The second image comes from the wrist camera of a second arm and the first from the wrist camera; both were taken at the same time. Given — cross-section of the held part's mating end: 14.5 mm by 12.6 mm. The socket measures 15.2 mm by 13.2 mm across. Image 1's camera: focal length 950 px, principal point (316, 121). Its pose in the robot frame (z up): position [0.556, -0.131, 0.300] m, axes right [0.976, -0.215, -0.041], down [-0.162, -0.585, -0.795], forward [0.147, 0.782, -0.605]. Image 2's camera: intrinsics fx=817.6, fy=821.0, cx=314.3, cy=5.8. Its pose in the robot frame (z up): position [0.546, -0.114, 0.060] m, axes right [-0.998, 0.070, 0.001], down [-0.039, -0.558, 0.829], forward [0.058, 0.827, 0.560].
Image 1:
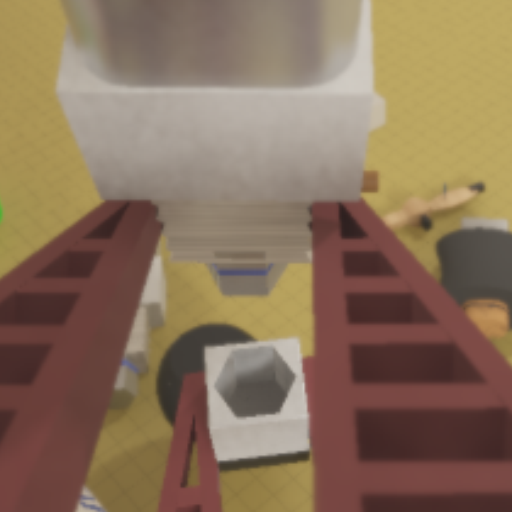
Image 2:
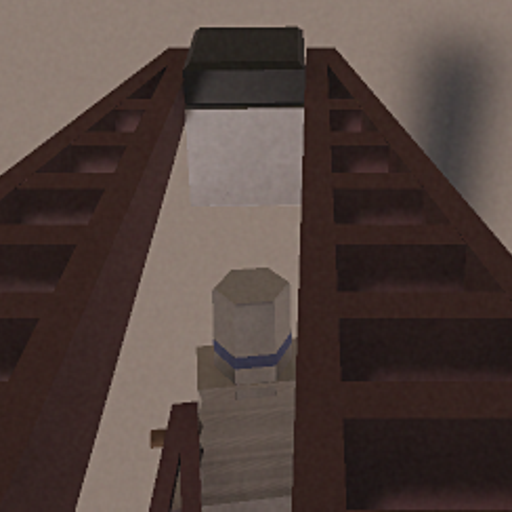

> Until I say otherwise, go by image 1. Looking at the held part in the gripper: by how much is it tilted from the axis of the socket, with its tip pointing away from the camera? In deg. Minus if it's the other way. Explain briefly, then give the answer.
If it were straight, the held part would be seen about 30° from end-on
It's seen about 22° from end-on
Its back end leans 30 - 22 = 8° towards the camera, so its tip points away from the camera
Final answer: 8
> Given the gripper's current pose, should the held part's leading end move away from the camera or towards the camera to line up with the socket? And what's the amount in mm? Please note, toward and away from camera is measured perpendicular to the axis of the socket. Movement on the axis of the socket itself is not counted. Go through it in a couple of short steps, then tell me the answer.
Image 1: tip at (247, 261), socket at (255, 381)
Image 2: tip at (251, 284), socket at (250, 180)
Let g be the gap along the axis, d the offset away from image 1's camera, and s the offset to the right in image 1
s ≈ 1.2 mm
In image 1 it looks 19.1 mm out along the axis: 0.4 g + 0.92 d - 0.01 s = 19.1
In image 2 it looks 18.8 mm out along the axis: 0.85 g - 0.52 d - 0.05 s = 18.8
Solving: g = 27.6 mm, d = 8.8 mm
Final answer: towards, 8.8 mm
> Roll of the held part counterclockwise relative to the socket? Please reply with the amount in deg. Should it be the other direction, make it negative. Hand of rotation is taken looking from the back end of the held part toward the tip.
-7
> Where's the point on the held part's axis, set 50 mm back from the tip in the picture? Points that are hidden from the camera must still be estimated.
(227, 105)
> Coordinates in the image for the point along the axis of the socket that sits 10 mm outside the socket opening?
(252, 357)
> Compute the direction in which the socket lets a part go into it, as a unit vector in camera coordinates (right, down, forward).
[0.00, 0.62, 0.78]
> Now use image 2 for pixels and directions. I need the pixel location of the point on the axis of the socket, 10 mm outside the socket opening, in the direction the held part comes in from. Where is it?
(252, 232)
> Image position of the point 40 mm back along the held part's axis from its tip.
(255, 474)
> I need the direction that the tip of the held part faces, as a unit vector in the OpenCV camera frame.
[0.00, -0.98, -0.19]
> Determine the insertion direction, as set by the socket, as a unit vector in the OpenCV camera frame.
[0.00, -0.94, -0.34]
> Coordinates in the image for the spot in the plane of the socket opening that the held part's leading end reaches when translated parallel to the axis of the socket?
(247, 152)
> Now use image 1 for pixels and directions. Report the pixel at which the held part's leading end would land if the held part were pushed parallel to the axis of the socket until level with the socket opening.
(256, 336)
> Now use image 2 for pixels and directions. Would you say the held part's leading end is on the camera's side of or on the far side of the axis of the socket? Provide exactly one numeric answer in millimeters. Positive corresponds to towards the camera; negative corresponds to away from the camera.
-8.9
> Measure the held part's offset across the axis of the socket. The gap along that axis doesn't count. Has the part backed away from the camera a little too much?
Yes
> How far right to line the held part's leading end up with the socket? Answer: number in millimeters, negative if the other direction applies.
0.4
